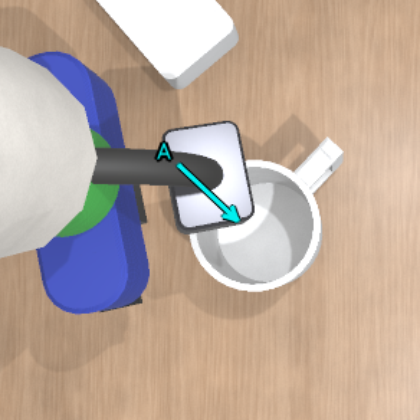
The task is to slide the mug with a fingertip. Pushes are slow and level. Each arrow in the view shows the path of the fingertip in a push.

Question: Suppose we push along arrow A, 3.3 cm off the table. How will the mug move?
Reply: It slides, and turns counterclockwise by about 40° (seen from above).
